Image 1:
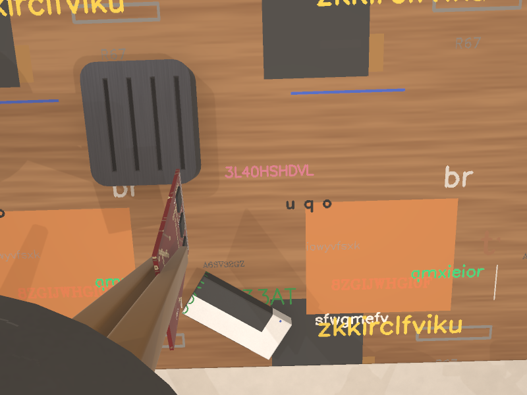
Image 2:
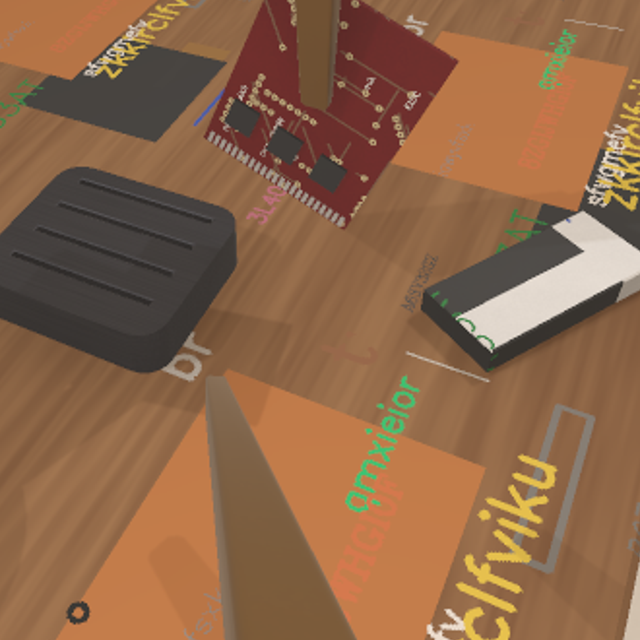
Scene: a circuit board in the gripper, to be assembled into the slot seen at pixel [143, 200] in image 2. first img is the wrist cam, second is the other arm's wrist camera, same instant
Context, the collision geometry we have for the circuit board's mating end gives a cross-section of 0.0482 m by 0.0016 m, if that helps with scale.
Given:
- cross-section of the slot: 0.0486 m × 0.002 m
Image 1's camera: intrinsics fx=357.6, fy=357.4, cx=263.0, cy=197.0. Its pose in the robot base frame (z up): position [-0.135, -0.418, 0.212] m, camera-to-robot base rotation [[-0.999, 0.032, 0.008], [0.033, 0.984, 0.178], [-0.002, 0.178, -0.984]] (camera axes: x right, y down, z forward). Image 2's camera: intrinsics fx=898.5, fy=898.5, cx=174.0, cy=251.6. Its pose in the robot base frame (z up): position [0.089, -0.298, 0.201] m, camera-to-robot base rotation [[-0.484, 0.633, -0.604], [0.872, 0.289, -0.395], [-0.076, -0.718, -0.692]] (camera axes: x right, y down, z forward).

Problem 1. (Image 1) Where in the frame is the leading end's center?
(183, 211)
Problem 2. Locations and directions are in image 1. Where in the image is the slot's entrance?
(179, 123)
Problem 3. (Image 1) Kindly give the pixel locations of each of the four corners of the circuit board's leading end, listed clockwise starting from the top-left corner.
(176, 169), (179, 169), (188, 248), (185, 248)
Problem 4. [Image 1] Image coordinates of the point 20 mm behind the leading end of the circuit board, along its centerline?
(178, 236)
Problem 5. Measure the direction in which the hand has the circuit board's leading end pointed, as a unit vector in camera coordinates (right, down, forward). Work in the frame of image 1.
[-0.08, -0.52, 0.85]
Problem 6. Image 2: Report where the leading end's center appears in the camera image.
(273, 182)
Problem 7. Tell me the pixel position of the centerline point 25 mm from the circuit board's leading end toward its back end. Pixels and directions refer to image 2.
(308, 119)
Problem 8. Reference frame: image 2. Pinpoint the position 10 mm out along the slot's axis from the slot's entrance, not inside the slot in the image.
(140, 175)
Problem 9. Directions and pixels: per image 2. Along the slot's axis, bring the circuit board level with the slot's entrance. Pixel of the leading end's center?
(273, 232)
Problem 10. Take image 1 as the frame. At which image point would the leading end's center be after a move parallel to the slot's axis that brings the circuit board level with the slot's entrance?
(190, 203)
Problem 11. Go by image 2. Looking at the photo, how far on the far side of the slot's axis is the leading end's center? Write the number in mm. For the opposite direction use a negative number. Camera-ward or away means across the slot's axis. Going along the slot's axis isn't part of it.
-19.3
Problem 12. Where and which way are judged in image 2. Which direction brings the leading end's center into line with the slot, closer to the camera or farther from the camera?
Farther
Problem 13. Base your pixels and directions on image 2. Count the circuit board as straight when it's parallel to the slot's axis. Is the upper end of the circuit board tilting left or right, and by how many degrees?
Right, 21 degrees
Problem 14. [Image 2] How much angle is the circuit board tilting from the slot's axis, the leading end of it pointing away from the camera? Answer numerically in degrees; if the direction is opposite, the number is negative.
8
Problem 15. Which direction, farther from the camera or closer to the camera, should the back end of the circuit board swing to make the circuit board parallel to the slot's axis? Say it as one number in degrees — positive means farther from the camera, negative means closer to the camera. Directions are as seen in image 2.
8
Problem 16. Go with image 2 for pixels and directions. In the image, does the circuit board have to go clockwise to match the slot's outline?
No.
